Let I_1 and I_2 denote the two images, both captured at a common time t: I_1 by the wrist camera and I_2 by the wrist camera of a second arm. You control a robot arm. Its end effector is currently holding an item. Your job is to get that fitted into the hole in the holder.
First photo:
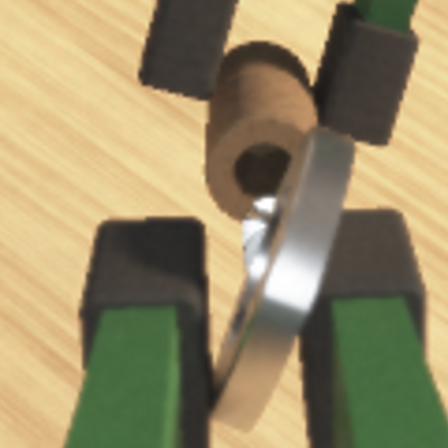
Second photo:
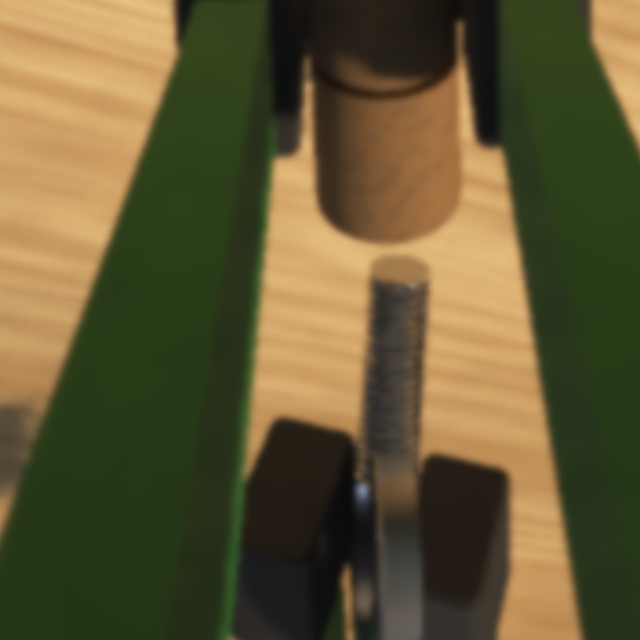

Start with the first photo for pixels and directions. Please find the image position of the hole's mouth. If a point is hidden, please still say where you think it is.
(264, 172)

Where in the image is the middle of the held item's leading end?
(271, 228)

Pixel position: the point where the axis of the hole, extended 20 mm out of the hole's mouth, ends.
(270, 253)

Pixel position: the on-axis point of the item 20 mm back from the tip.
(276, 258)

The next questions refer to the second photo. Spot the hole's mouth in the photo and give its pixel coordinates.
(388, 194)

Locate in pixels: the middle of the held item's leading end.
(400, 268)

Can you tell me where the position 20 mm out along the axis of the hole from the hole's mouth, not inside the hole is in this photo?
(393, 366)

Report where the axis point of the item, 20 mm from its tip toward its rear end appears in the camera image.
(387, 475)

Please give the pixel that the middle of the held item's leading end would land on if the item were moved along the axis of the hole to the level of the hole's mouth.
(398, 180)

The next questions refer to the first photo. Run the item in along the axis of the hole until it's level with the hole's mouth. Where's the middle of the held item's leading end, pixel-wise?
(268, 189)

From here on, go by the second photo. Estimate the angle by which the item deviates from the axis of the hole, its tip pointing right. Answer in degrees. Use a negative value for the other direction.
4.8

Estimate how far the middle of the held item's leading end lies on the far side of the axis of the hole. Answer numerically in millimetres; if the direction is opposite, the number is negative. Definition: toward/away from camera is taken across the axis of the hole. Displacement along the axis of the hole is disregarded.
2

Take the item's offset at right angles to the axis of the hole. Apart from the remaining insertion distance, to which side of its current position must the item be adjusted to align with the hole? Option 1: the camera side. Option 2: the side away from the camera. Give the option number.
1

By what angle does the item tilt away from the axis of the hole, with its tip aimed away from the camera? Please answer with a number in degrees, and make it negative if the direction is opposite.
16.1

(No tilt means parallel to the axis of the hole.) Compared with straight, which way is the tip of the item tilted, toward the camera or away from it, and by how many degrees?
Away from the camera, 16.1°
